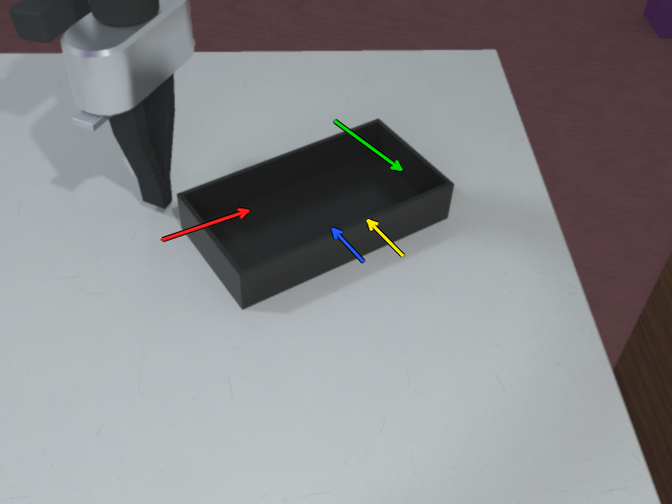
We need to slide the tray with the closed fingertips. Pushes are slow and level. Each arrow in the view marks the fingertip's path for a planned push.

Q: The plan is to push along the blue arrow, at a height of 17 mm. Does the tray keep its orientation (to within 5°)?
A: Yes.
